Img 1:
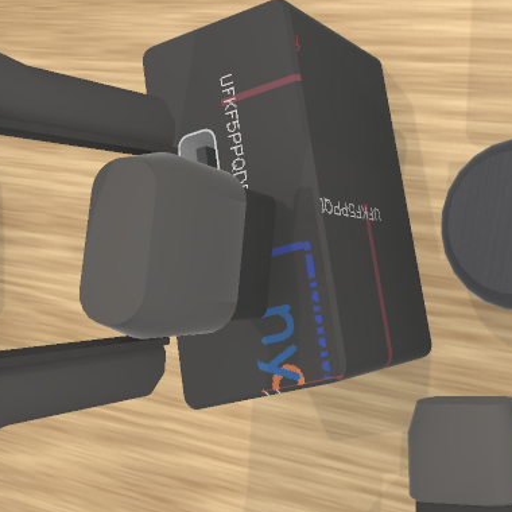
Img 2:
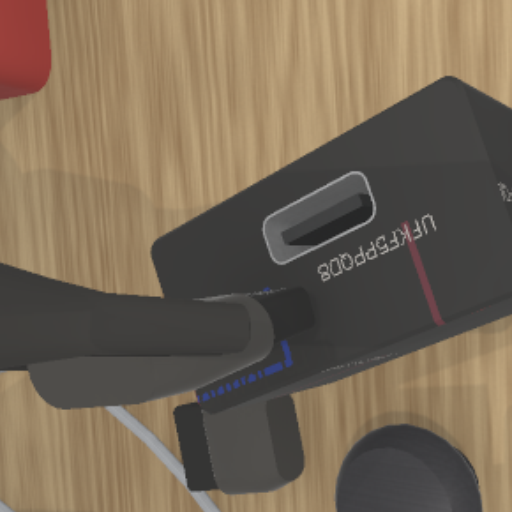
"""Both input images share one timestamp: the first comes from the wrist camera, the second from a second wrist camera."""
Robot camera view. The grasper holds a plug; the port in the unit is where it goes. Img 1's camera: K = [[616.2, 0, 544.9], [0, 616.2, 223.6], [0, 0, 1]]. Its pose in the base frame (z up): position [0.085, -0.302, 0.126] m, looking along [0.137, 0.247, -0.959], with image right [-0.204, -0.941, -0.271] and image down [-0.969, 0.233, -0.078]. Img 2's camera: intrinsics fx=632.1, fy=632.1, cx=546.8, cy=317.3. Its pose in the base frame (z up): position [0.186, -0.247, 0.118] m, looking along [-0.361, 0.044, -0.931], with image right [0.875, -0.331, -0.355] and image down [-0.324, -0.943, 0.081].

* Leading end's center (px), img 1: (252, 256)
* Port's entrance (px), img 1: (203, 190)
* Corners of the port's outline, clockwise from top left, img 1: (178, 139), (212, 128), (228, 244), (193, 253)
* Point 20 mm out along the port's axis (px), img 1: (99, 174)
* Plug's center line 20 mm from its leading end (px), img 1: (173, 246)
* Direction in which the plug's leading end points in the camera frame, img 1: [0.09, 0.12, 0.99]
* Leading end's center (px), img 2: (260, 313)
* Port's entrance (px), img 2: (317, 219)
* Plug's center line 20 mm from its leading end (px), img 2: (159, 349)
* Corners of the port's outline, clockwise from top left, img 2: (261, 222), (361, 169), (377, 216), (276, 265)
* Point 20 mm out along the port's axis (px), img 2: (214, 209)
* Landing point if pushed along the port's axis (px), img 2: (272, 312)
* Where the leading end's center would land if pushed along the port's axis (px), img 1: (263, 256)
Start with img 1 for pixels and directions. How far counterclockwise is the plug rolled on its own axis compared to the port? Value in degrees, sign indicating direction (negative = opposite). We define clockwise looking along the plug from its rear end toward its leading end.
-14
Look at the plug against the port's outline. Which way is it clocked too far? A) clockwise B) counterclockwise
A
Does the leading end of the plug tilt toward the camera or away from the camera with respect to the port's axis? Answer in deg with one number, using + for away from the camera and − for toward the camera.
10
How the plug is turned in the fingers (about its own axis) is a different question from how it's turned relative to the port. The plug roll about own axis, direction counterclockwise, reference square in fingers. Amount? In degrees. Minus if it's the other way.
-1
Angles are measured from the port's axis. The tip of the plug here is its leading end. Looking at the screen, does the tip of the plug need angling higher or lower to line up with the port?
Higher
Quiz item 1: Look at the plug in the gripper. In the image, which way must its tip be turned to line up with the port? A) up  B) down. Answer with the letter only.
A
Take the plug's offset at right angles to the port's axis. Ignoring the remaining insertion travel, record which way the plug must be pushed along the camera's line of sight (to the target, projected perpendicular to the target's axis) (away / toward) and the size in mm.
Away, 15.3 mm
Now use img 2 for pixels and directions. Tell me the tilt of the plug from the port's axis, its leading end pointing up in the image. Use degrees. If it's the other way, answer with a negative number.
10
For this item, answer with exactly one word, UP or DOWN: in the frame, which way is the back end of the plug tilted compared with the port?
DOWN
